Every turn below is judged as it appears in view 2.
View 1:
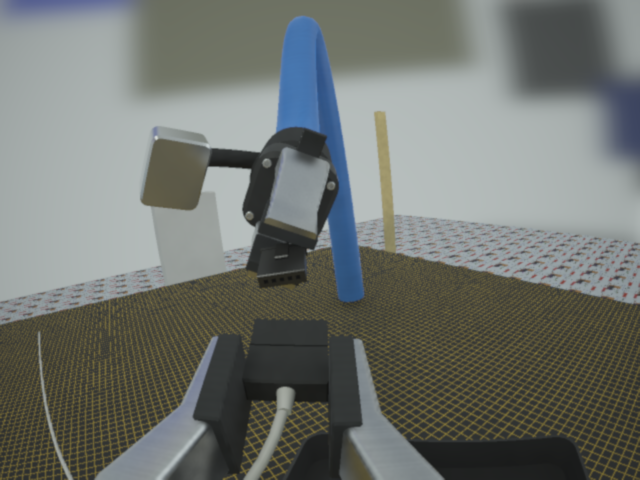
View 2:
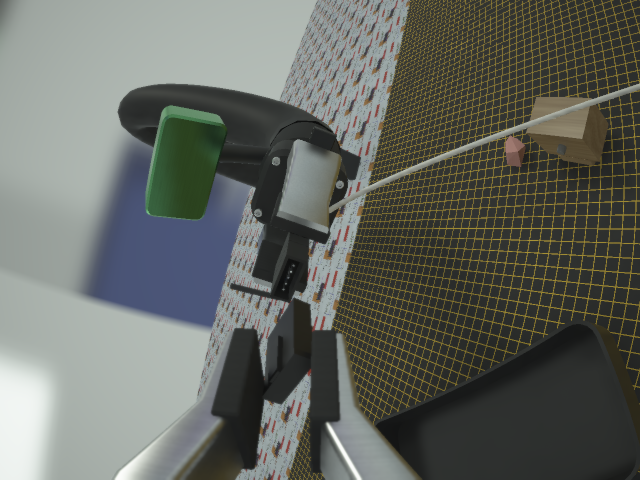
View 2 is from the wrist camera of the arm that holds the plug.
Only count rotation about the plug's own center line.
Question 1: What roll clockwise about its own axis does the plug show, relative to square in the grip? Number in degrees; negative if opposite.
29
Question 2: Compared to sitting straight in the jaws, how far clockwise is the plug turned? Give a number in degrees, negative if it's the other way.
29
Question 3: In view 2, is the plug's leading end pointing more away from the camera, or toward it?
away
